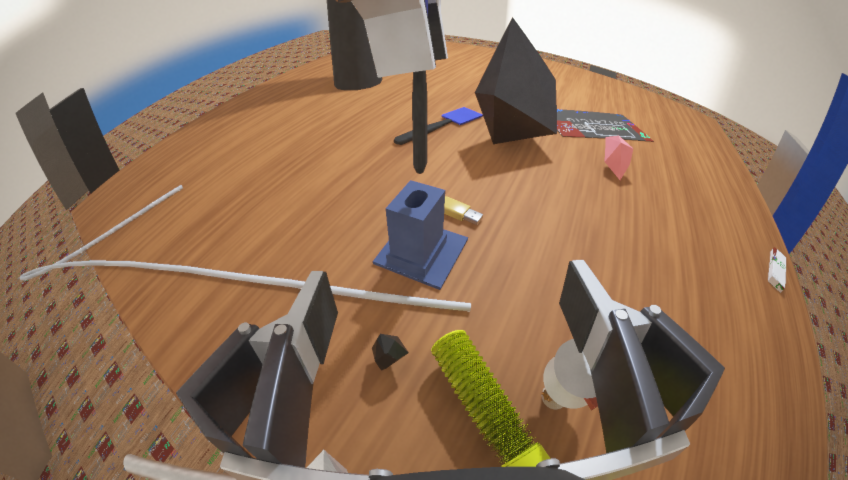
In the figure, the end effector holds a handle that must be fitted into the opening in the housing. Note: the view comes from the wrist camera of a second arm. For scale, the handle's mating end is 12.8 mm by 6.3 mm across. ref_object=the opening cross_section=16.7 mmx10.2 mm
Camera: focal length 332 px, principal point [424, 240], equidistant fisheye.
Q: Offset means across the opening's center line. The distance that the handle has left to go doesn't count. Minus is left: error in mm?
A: 2.5 mm
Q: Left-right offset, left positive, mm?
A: -2.5 mm
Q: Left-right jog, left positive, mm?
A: 2.5 mm
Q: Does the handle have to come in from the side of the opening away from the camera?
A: Yes
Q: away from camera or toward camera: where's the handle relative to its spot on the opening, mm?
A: away from camera, 3.4 mm
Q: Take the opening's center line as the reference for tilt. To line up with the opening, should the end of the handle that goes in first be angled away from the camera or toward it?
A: away
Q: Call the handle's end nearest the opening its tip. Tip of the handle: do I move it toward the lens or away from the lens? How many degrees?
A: Away from the lens, 8°
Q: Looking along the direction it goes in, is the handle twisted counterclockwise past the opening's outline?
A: Yes.
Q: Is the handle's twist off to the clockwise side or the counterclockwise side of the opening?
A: counterclockwise
